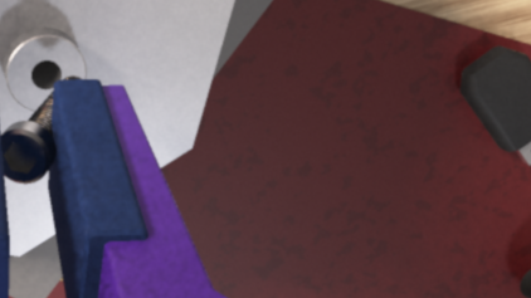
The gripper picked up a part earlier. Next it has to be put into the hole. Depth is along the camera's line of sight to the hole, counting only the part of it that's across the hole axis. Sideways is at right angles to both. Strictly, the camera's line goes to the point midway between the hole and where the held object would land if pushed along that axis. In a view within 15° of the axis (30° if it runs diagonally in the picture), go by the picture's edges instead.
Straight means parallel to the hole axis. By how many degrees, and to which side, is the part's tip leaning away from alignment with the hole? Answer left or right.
20 degrees, right
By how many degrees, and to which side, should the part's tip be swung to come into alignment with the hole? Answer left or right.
20 degrees, left
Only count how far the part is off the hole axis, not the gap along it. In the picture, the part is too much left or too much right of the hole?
Too much right
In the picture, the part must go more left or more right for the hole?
More left
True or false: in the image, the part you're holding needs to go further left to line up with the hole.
True
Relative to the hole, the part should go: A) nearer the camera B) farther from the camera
A
